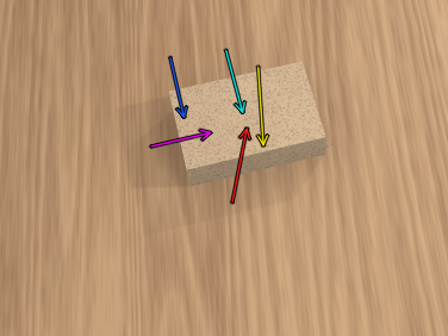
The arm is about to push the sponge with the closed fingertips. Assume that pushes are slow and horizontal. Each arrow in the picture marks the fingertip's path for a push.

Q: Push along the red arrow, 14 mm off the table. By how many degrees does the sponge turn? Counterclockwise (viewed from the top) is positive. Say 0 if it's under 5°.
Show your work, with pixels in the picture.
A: The push goes from (232, 202) to (246, 128).
In the picture, it goes mostly up.
The center of mass is at (247, 123).
The push's line passes through the center of mass.
Pushing up, through the center of mass, slides it with almost no turn.
Answer: 0
